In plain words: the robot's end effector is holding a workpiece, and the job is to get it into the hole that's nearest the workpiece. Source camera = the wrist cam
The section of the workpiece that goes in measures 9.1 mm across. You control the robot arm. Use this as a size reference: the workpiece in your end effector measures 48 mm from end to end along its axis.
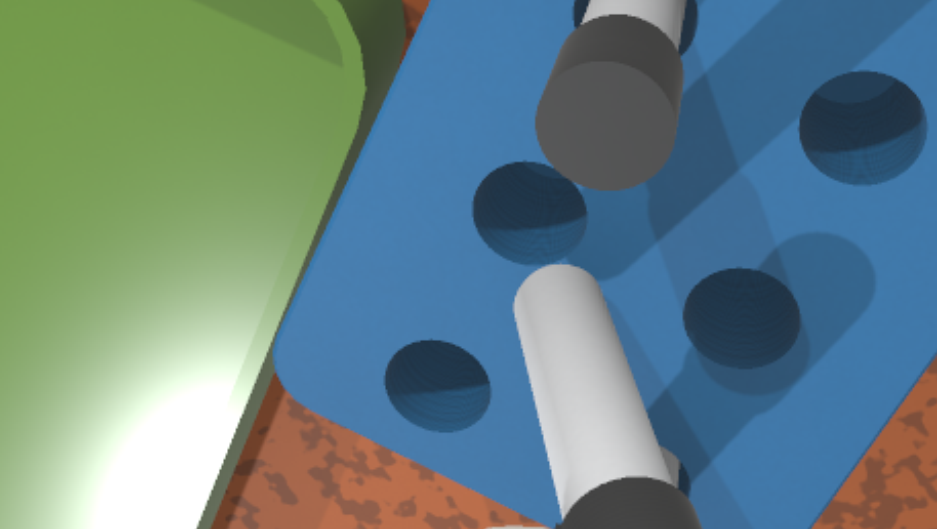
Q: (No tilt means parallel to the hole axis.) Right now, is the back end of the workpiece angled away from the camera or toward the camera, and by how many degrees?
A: Toward the camera, 6 degrees
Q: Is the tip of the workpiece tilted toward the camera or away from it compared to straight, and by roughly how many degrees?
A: Away from the camera, 6°
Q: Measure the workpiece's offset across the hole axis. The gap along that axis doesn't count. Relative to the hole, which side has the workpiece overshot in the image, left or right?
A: Right
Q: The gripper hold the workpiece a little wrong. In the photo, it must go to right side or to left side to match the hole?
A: Left side
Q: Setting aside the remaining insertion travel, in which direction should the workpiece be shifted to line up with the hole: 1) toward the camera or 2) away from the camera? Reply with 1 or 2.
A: 1
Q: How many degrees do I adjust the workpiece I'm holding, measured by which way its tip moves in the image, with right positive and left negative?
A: 16°
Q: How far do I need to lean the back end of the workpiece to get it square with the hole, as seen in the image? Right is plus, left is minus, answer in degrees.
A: -16°
